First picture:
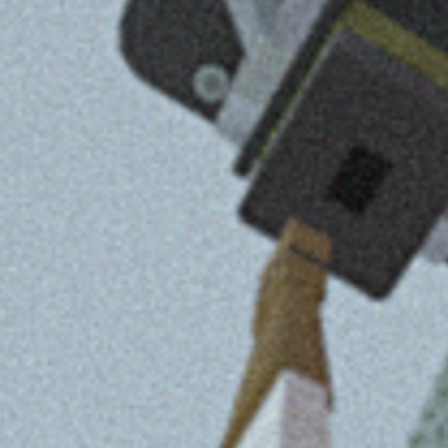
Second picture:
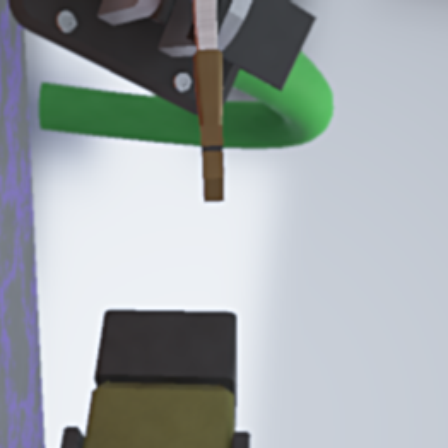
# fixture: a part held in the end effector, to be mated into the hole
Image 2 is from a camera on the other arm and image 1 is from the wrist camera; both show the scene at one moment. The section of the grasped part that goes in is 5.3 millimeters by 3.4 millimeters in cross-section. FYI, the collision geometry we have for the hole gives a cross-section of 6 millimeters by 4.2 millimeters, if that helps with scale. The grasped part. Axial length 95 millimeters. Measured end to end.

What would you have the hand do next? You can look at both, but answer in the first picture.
Swing the part's back end 4.4 degrees left and 2.3 degrees closer to the camera, pivoting on its tip. Shift the part 3.3 mm right and 2.0 mm farther from the camera. Then slide it straight in.
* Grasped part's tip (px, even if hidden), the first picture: (295, 254)
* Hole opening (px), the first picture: (358, 180)
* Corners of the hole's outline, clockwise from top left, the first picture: (355, 141), (394, 165), (361, 219), (322, 196)
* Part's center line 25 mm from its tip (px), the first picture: (278, 402)
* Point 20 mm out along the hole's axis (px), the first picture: (339, 251)
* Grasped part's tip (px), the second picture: (213, 190)
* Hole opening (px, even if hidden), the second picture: (175, 352)
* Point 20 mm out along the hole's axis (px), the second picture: (185, 240)
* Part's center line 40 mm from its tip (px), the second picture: (206, 35)
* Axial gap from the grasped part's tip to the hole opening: 29.1 mm
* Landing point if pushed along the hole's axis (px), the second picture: (202, 348)
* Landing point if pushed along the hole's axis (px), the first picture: (330, 149)
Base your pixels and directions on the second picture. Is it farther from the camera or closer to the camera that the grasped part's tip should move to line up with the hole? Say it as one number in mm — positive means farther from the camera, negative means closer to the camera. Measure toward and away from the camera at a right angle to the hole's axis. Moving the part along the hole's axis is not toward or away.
1.6
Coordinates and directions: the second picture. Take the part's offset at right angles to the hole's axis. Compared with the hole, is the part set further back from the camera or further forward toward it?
Further forward
